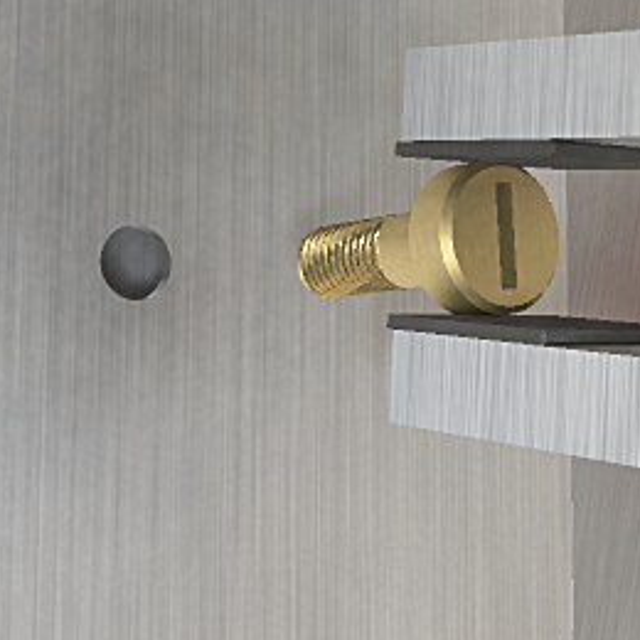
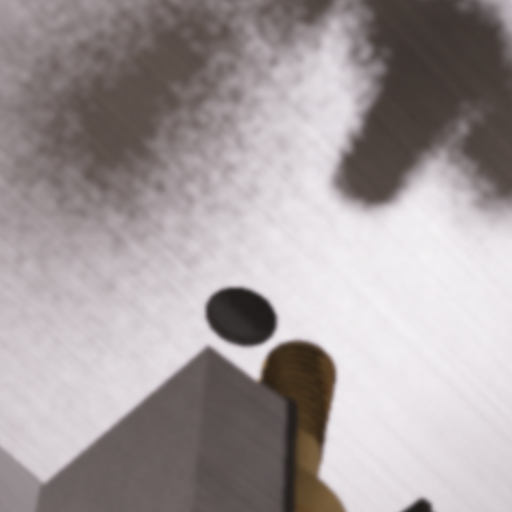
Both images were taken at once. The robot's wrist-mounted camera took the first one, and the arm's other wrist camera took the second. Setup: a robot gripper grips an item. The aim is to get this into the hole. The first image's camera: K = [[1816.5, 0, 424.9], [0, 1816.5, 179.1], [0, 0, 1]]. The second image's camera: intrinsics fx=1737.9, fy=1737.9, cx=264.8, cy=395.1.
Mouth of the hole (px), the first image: (136, 262)
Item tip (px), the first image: (324, 262)
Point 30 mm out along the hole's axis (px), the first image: (253, 233)
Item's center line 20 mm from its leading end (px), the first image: (438, 245)
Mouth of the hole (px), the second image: (241, 317)
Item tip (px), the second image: (300, 369)
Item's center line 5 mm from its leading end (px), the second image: (294, 397)
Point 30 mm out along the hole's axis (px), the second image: (174, 491)
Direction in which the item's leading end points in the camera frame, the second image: [0.14, -0.57, 0.81]
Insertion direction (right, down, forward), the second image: [0.21, -0.62, 0.75]
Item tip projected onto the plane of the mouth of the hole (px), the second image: (335, 262)
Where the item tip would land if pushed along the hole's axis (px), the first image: (246, 278)

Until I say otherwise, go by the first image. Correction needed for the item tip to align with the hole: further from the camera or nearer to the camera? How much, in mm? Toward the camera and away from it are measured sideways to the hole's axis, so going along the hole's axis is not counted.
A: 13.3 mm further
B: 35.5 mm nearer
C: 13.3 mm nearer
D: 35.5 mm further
C

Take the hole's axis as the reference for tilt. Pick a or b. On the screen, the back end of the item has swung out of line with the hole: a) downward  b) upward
a

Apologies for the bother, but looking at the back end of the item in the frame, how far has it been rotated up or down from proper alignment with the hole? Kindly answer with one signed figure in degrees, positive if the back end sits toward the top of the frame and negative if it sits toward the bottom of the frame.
-2°

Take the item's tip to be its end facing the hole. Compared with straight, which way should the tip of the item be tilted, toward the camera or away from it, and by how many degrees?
Away from the camera, 6°

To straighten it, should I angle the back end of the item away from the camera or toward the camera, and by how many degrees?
Toward the camera, 6 degrees

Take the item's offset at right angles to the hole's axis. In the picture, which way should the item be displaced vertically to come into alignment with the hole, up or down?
Up

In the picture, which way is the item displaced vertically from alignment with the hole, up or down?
Down

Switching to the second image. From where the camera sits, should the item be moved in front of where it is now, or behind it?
behind

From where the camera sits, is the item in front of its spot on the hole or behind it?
in front
